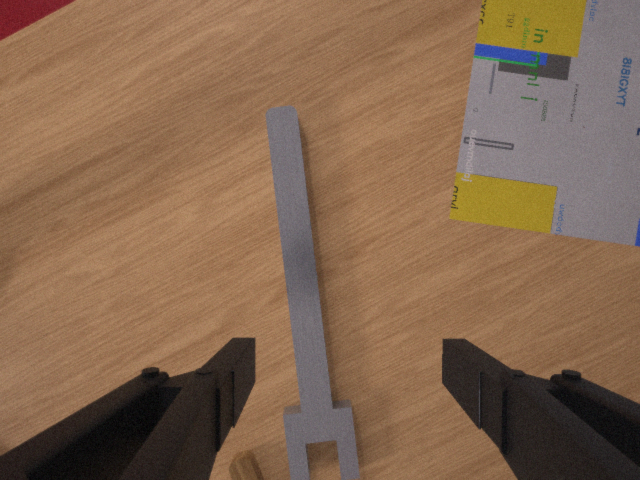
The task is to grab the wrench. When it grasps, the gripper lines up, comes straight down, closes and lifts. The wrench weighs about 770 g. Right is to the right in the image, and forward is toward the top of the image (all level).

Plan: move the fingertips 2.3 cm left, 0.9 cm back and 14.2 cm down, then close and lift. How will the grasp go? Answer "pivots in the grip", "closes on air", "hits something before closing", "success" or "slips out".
success

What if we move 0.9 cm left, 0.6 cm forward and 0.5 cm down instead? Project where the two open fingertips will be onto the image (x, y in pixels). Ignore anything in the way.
(234, 342) and (415, 343)

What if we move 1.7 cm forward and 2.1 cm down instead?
(263, 307) and (428, 308)

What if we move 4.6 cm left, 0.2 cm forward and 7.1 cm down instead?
(196, 316) and (323, 317)

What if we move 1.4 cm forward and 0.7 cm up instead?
(252, 329) and (447, 330)

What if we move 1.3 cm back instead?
(255, 393) and (441, 394)

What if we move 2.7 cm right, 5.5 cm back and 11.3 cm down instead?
(324, 387) and (431, 388)

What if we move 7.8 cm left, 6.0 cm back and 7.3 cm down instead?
(144, 421) and (269, 422)
